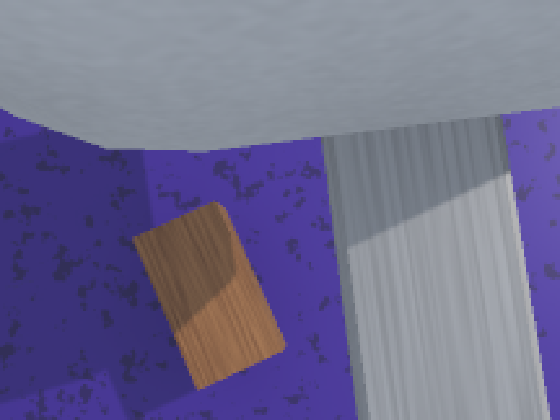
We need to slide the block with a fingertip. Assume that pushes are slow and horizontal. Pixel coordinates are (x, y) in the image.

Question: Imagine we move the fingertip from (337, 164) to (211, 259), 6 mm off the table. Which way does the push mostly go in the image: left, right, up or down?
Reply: left

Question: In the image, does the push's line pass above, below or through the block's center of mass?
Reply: Above it

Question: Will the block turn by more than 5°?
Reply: Yes.
